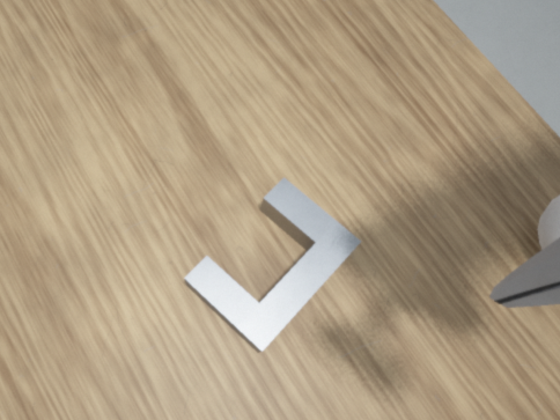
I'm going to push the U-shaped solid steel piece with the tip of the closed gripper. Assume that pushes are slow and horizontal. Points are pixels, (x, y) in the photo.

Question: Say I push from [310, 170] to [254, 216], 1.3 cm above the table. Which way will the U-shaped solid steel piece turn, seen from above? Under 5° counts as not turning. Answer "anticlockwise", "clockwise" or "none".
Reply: anticlockwise
